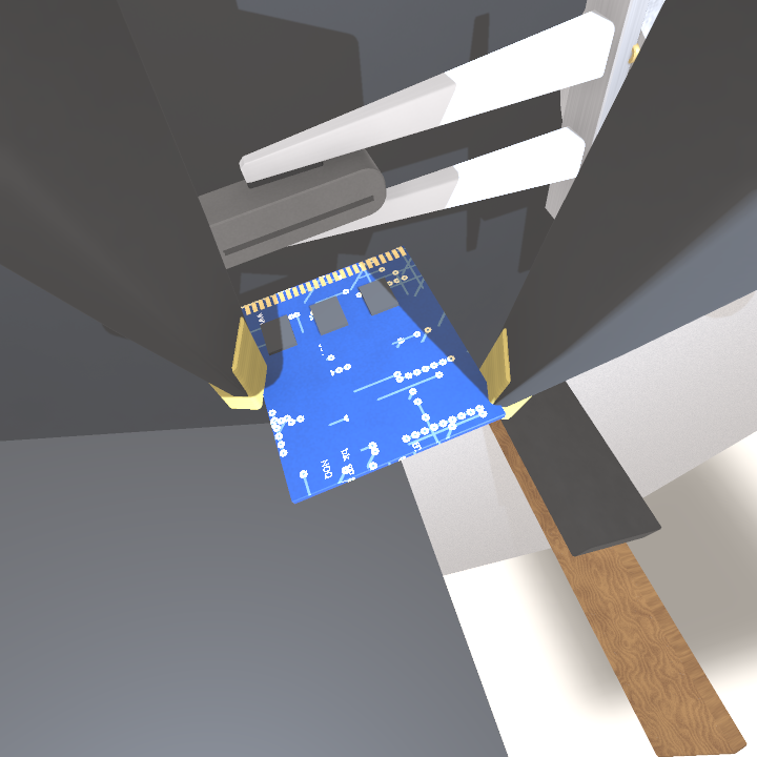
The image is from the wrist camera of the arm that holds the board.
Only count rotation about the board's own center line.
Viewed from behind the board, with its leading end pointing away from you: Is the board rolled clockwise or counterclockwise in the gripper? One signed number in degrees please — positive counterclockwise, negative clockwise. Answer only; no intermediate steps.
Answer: 10.9

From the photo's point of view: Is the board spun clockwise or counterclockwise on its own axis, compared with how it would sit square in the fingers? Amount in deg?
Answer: 10.9° counterclockwise

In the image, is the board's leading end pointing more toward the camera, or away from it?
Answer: Away
